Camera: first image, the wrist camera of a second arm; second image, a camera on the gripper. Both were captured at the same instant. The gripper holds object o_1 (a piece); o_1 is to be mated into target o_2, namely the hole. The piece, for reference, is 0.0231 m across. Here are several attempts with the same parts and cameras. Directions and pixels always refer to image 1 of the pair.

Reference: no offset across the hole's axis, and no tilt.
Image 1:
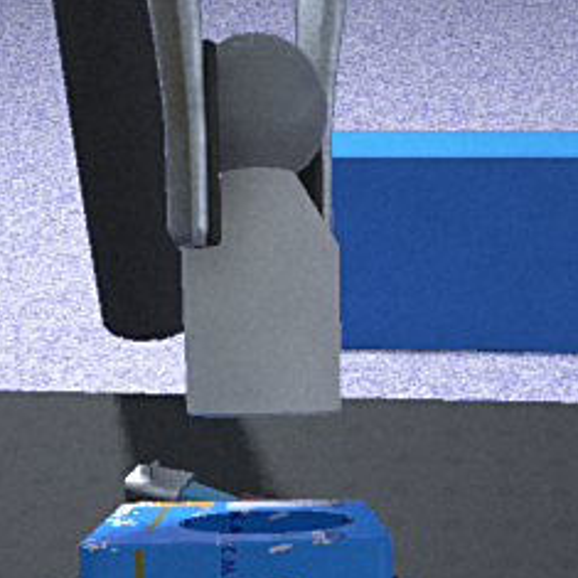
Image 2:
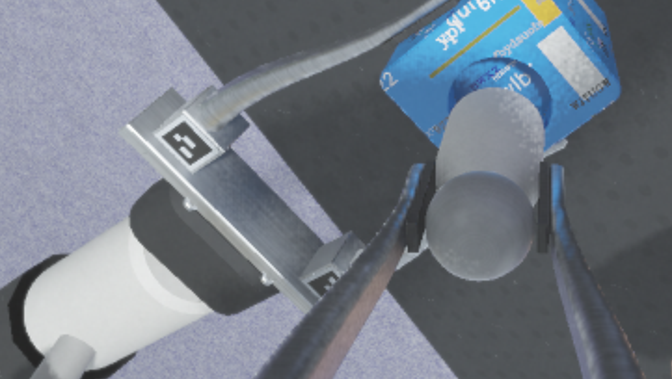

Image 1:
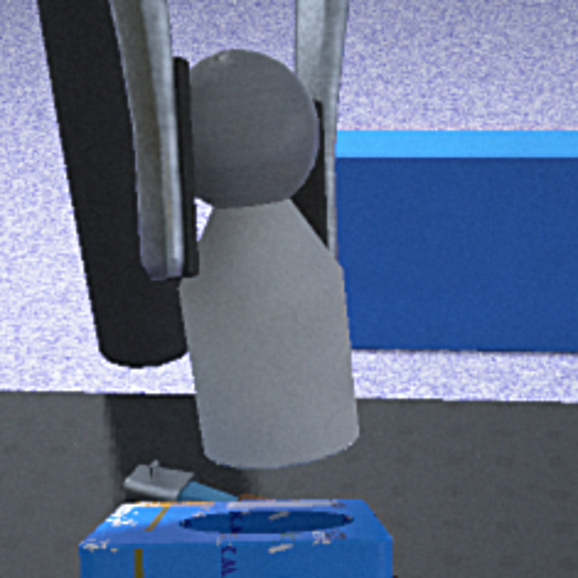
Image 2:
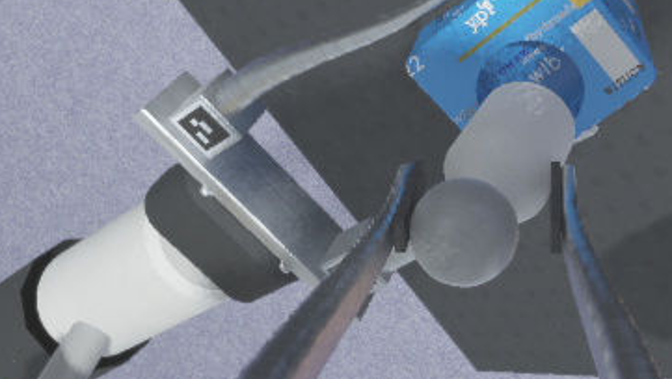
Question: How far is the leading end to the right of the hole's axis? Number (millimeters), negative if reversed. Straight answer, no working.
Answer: 2.5
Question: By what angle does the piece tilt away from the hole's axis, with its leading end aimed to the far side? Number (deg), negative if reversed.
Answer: 14
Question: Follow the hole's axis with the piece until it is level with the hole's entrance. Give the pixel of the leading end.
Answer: (283, 522)
